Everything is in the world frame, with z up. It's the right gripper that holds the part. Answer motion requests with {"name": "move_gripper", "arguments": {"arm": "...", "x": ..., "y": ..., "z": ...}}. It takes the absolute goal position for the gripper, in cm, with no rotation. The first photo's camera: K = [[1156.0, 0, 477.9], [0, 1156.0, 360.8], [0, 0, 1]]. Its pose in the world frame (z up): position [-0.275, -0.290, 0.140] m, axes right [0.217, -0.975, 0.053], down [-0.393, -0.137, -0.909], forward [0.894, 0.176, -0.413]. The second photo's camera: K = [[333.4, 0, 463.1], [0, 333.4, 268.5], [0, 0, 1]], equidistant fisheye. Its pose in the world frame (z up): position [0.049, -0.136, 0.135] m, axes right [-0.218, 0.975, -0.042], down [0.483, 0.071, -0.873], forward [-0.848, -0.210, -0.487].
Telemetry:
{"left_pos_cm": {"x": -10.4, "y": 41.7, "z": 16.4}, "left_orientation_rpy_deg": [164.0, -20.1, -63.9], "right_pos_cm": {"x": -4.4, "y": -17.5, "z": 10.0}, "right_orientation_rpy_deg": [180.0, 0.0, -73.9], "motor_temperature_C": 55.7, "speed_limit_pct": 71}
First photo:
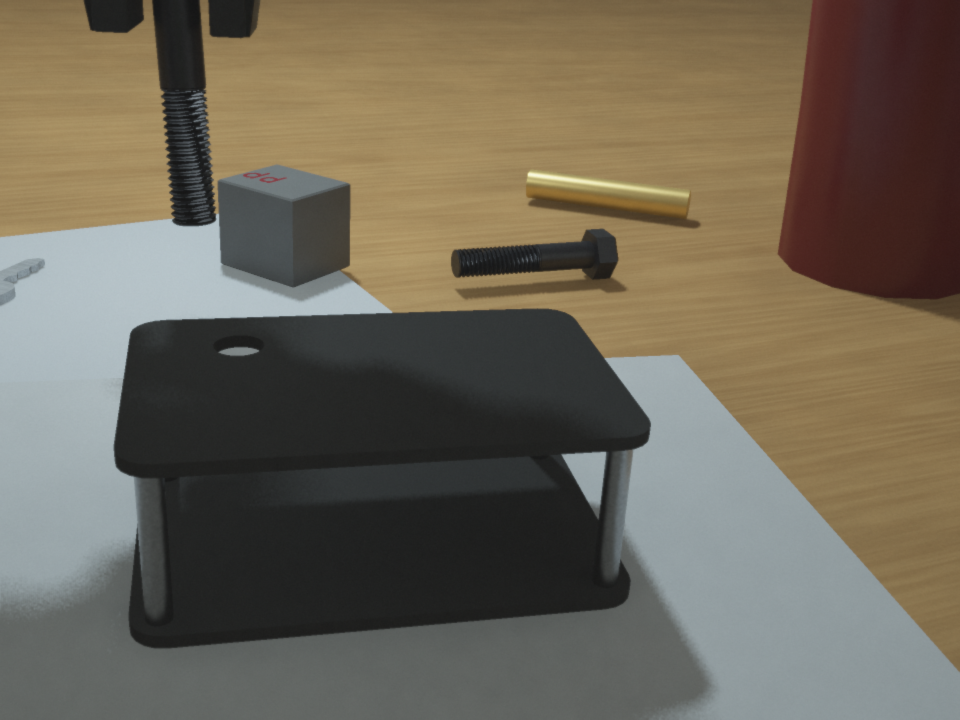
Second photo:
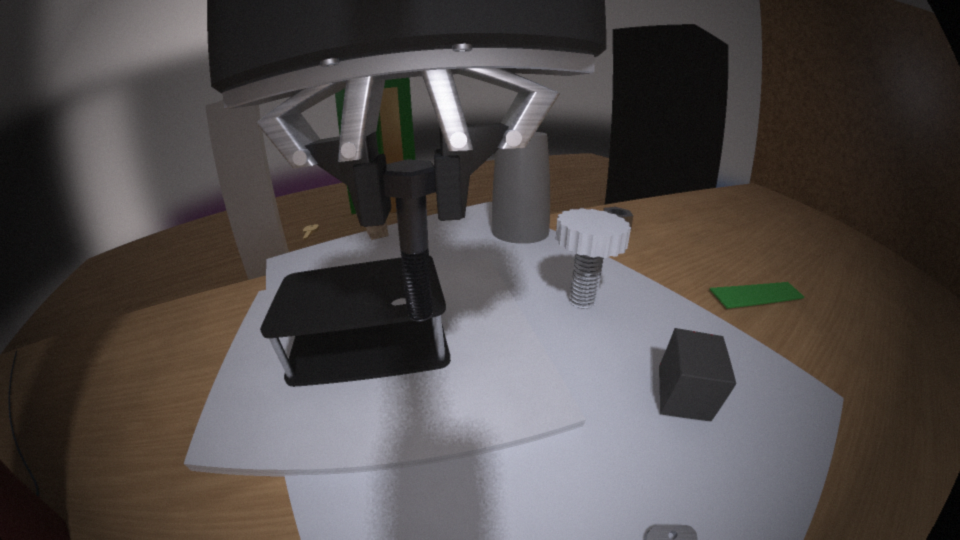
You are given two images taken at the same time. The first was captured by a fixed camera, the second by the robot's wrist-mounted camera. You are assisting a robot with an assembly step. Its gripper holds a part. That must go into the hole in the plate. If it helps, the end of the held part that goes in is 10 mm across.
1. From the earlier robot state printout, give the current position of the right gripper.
{"x": -4.4, "y": -17.5, "z": 10.0}
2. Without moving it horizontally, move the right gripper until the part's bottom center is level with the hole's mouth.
{"name": "move_gripper", "arguments": {"arm": "right", "x": -4.4, "y": -17.5, "z": 8.5}}
